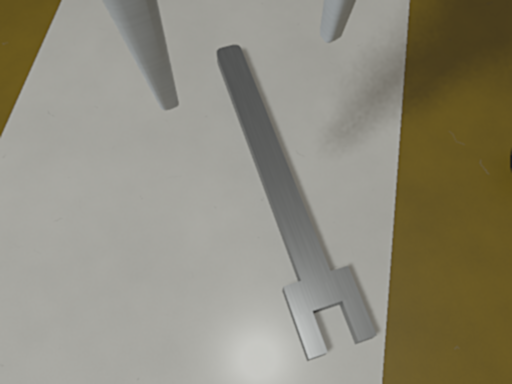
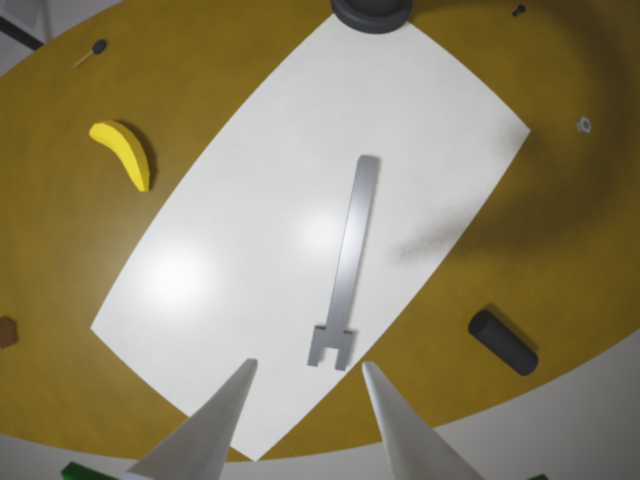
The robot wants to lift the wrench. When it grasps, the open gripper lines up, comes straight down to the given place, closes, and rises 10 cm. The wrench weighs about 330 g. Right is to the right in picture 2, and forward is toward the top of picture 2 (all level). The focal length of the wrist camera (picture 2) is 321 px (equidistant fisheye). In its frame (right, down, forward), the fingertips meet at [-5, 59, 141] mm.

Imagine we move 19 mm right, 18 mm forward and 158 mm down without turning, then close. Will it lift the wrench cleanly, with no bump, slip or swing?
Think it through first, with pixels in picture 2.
Open fingertips: [307, 274] and [359, 275]
Their height above the table: 5 mm
Way in: clear.
The fingers overlap it by 5 mm from their tips.
Width at the pads: 17 mm
Once gripped, the pads press on it about 10° from head-on.
Weight: about 330 g
Center of mass: [345, 275], 0 mm horizontally from the middle of where it's gripped
The pads can hold that.
Answer: Yes.
